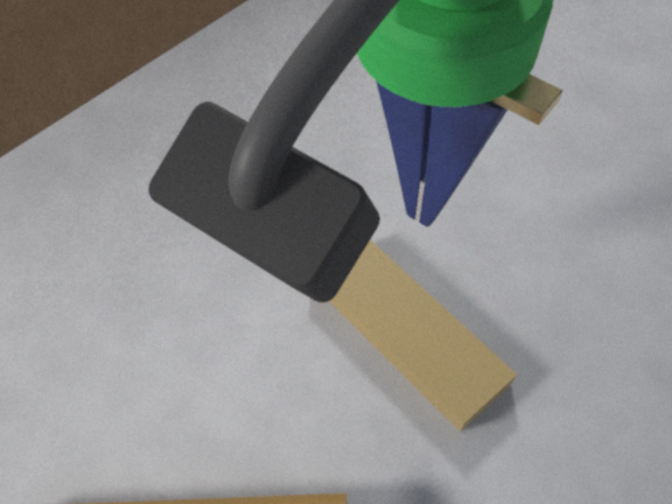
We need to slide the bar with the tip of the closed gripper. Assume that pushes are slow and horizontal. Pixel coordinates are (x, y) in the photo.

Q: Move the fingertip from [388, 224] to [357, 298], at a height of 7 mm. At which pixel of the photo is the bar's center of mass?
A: [408, 326]

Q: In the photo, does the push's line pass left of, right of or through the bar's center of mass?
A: Left of it

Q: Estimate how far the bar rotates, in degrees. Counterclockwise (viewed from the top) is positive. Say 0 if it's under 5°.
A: 24
